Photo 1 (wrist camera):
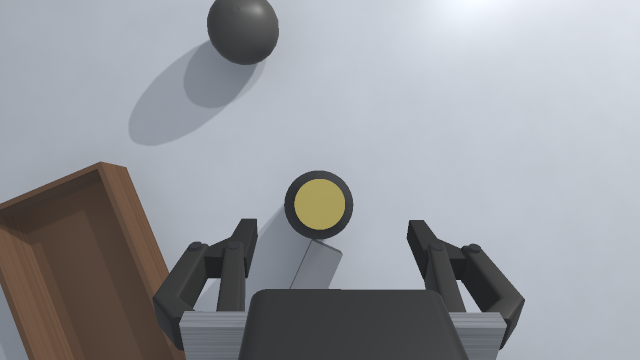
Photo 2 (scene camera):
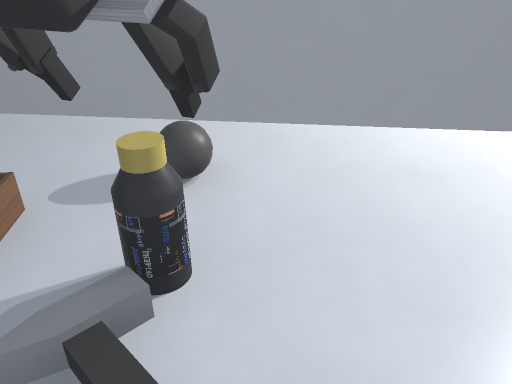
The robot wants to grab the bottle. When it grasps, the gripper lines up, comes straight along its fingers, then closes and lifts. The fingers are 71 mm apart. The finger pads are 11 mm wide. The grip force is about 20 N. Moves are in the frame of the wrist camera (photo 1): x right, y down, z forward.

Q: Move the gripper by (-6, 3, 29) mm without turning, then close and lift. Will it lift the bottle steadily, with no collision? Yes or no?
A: No
